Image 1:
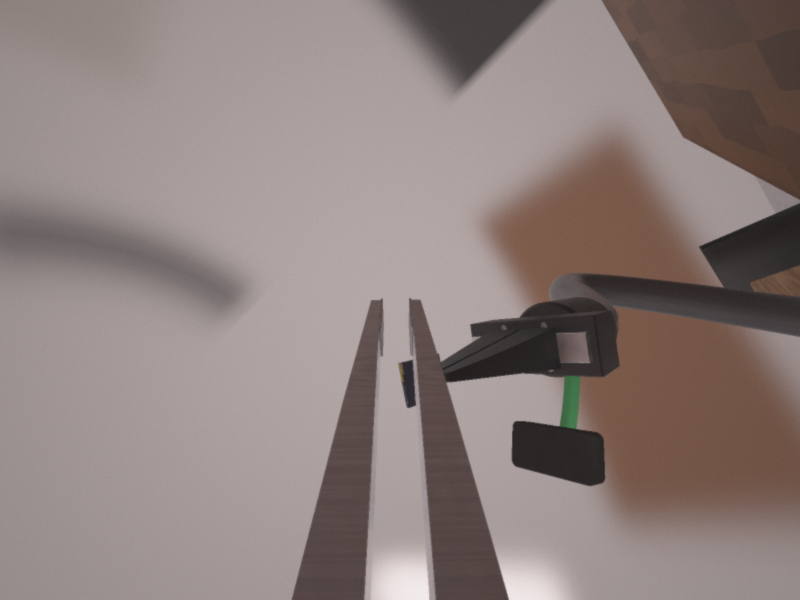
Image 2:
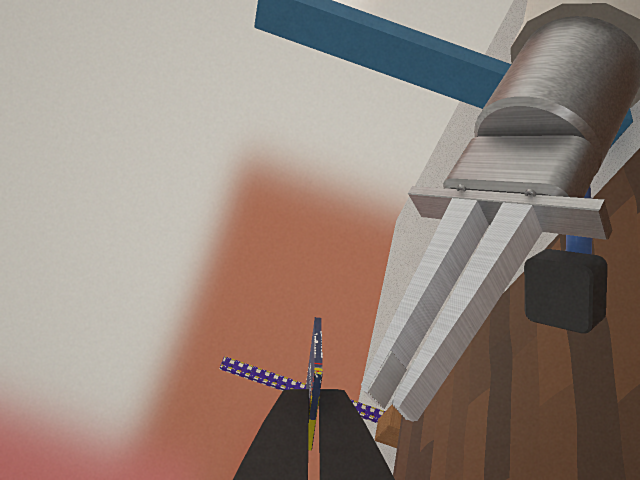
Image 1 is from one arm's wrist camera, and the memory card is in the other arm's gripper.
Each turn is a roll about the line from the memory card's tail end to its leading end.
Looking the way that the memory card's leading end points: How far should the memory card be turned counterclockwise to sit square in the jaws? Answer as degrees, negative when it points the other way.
7
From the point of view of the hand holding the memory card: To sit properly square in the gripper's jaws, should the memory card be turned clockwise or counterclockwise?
counterclockwise
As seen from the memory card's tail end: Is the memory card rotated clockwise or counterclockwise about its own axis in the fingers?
clockwise
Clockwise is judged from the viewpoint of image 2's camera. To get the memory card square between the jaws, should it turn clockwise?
no
